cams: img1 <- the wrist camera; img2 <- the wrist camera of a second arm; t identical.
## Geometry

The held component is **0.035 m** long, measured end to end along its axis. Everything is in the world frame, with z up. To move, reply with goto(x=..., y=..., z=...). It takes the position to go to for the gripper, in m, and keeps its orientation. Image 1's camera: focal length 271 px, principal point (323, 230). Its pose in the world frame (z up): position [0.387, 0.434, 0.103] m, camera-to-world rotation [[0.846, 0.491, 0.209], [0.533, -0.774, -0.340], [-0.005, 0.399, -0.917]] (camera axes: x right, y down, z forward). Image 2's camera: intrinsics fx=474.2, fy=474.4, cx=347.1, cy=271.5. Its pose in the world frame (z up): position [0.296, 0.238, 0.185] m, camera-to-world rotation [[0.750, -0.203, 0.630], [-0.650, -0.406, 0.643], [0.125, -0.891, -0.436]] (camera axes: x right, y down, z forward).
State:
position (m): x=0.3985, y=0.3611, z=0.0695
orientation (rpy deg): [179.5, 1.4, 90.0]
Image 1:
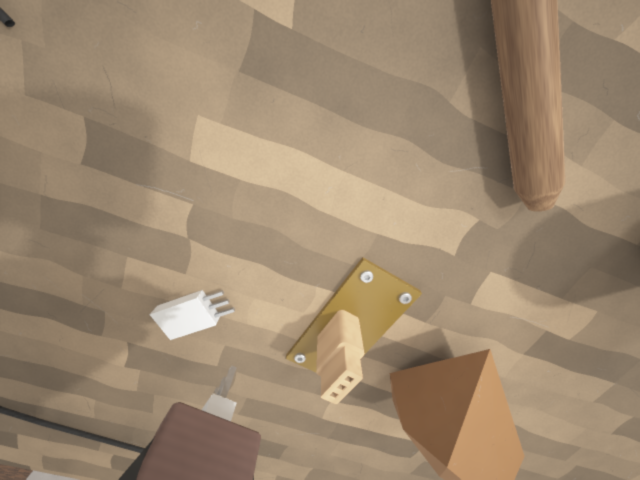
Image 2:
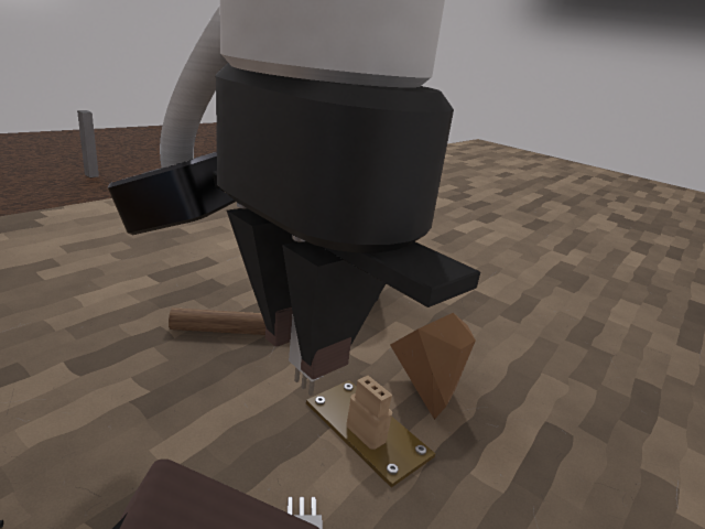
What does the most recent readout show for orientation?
[179.5, 1.4, 90.0]
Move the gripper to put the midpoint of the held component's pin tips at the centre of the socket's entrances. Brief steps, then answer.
Now at x=0.3985, y=0.3611, z=0.0695
Move by x=0.0427, y=-0.0037, z=-0.0166
x: 0.3985 + 0.0427 = 0.4412
y: 0.3611 - 0.0037 = 0.3574
z: 0.0695 - 0.0166 = 0.0529
Answer: goto(x=0.4412, y=0.3574, z=0.0529)
